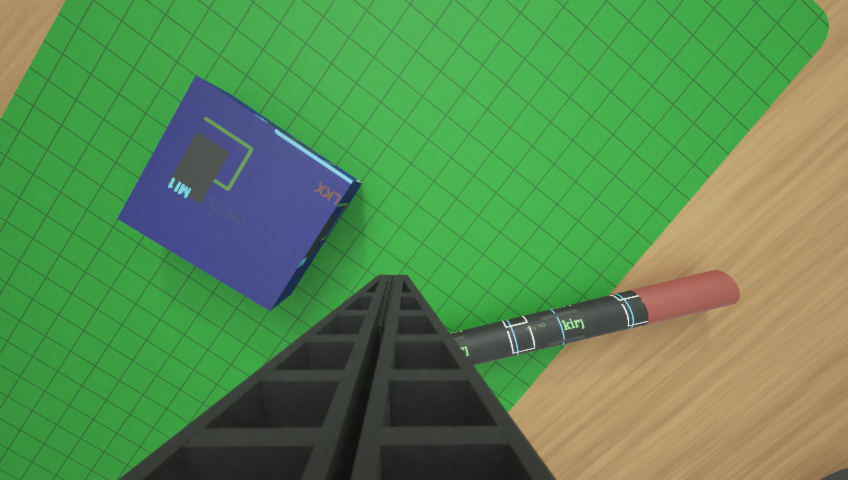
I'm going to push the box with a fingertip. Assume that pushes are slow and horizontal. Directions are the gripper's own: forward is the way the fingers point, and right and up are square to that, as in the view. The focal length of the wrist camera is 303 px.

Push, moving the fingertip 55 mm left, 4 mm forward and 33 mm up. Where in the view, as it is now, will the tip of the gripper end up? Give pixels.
(255, 207)

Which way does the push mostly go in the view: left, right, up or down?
left

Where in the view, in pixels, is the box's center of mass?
(249, 199)

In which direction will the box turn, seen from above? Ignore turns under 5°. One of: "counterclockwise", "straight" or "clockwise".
straight
